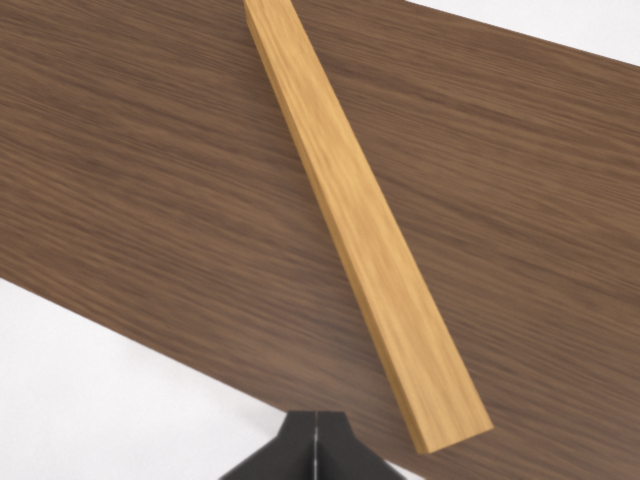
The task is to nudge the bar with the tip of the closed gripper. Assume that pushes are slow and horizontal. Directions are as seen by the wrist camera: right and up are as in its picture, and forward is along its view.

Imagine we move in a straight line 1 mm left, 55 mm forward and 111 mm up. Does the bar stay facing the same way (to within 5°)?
Yes.

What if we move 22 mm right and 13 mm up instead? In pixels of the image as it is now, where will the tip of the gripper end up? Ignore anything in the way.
(383, 403)
